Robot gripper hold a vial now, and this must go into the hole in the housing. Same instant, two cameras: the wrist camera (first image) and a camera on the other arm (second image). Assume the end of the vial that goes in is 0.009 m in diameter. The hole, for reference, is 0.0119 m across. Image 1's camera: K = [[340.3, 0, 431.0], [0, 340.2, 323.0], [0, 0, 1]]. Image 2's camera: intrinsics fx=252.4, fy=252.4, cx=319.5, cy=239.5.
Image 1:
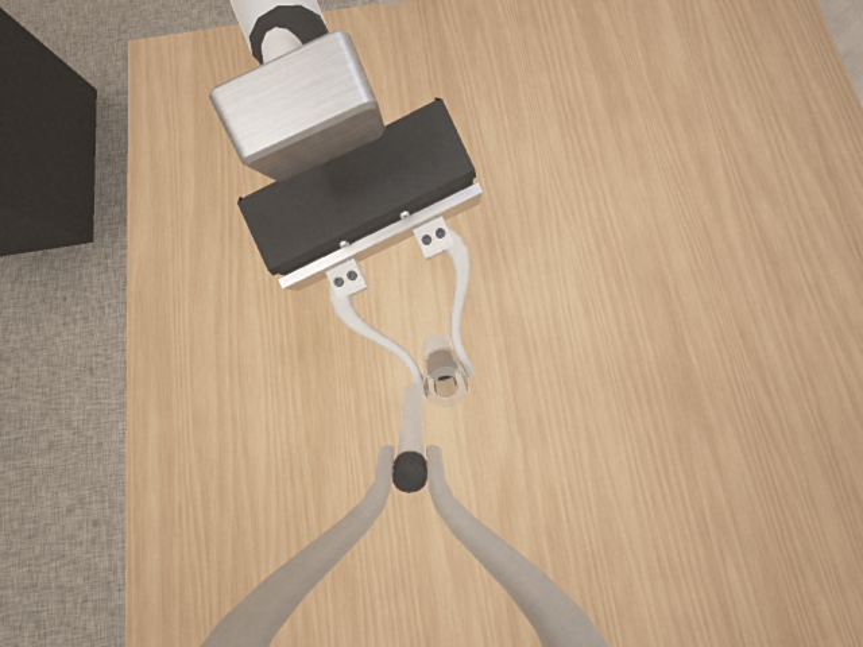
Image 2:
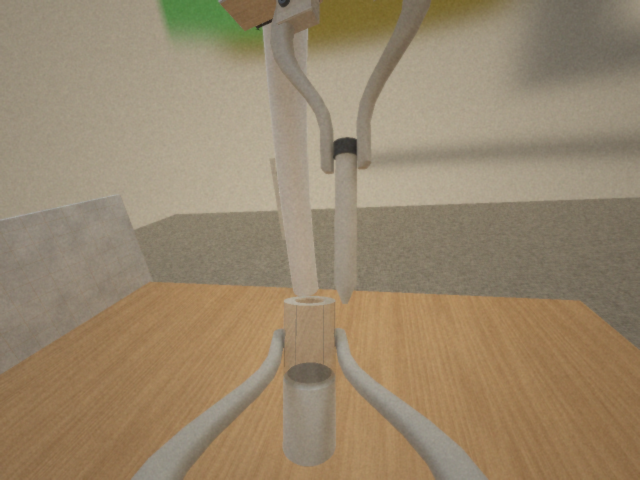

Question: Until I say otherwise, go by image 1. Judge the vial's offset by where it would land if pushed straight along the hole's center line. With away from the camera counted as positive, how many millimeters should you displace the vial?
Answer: 3 mm
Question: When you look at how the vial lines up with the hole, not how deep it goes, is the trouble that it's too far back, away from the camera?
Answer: No
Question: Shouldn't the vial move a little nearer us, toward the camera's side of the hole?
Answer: No
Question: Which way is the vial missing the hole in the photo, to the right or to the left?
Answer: It's missing it to the left.
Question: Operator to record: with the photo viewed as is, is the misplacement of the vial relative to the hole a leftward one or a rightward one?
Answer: Leftward
